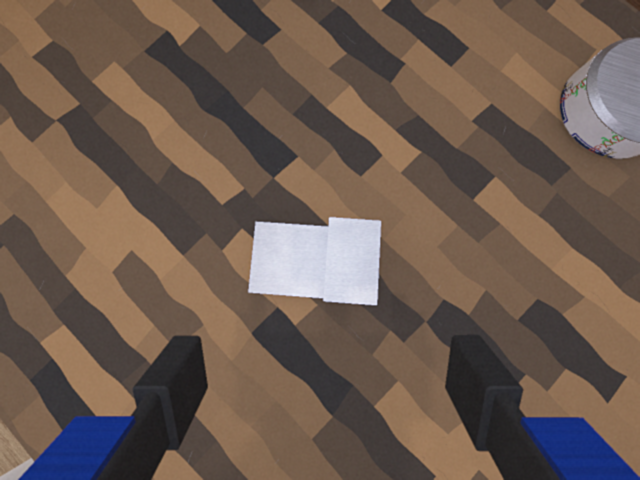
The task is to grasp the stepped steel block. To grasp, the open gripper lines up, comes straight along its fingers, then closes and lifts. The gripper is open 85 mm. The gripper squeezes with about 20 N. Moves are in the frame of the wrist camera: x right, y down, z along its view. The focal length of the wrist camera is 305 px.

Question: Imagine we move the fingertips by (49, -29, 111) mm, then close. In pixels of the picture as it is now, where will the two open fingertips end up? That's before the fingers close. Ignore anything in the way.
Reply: (332, 260) and (451, 259)

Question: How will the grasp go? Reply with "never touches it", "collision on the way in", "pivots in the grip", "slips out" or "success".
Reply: collision on the way in
